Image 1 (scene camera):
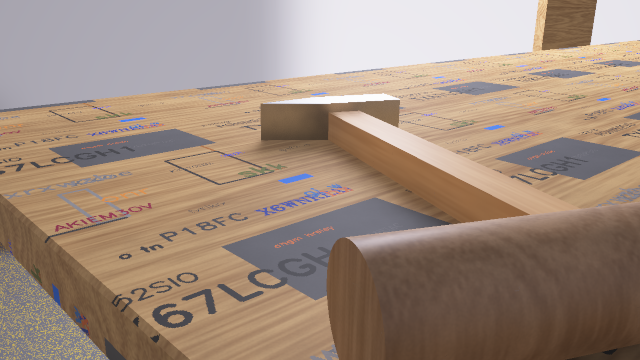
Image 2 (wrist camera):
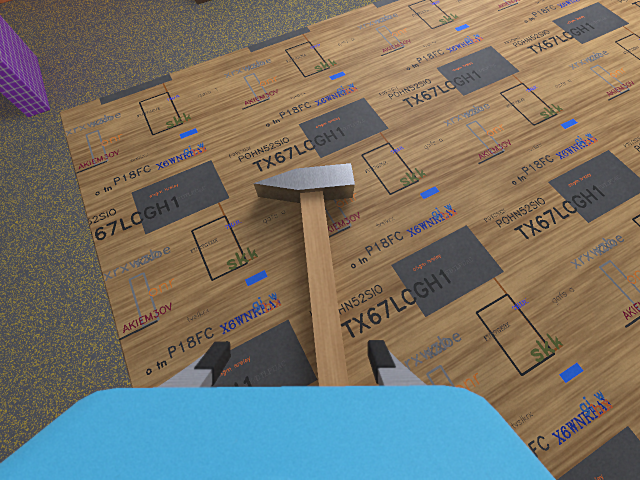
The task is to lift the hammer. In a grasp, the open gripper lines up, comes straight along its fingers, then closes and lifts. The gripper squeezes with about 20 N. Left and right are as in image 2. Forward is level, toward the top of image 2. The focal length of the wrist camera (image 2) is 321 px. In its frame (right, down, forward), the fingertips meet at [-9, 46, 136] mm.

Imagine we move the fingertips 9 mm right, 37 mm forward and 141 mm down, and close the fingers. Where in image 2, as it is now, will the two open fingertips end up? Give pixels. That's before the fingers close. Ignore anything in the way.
[288, 320] and [355, 319]

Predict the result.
It swings in the fingers, since they grip too far from its center of mass.
